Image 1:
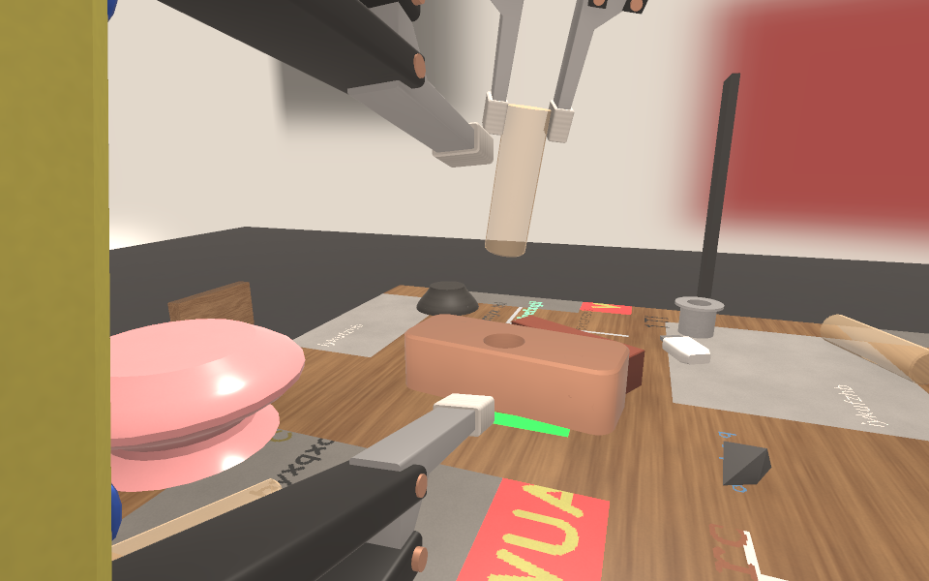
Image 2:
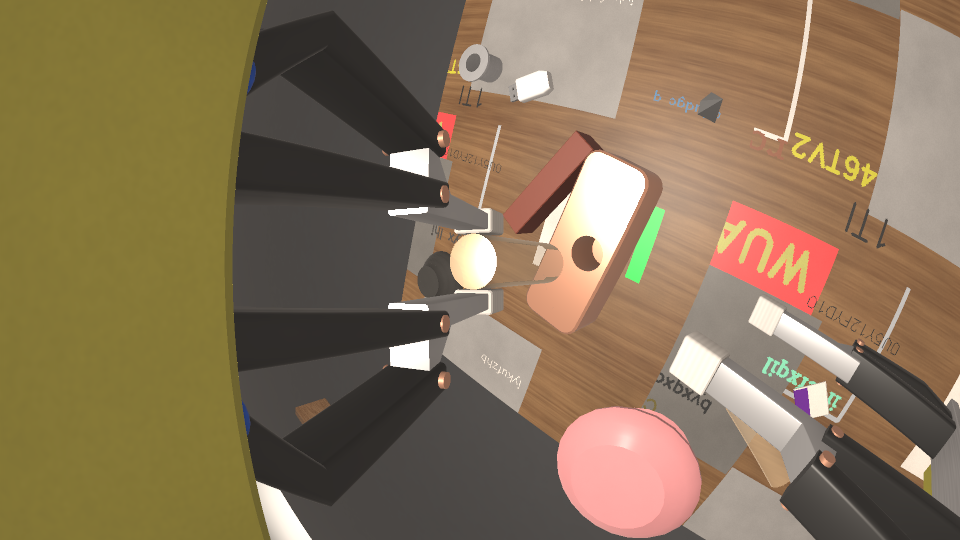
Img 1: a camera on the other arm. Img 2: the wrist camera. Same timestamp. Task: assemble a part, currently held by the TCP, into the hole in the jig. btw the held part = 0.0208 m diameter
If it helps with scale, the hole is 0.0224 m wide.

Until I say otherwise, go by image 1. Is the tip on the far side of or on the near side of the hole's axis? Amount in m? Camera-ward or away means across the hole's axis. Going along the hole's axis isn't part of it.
0.0007 m to the near side
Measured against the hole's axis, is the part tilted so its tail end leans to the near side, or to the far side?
Near side
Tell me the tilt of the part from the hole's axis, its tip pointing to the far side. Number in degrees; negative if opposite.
+9
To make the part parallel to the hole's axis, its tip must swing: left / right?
Right
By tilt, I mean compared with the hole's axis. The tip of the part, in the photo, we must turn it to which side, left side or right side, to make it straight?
right
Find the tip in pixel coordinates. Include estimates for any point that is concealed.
(504, 250)
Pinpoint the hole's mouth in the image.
(504, 340)
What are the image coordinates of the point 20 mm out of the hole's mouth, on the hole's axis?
(504, 304)
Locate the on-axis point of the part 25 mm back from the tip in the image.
(512, 202)
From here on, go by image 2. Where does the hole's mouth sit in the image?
(586, 253)
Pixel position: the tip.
(545, 263)
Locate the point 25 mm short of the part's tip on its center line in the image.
(524, 262)
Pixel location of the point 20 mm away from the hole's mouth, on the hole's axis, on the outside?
(571, 256)
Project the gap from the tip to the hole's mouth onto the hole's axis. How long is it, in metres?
0.0493 m
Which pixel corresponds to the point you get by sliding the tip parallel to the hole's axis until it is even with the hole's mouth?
(587, 254)
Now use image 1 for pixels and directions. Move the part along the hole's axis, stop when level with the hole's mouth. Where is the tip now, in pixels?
(502, 341)
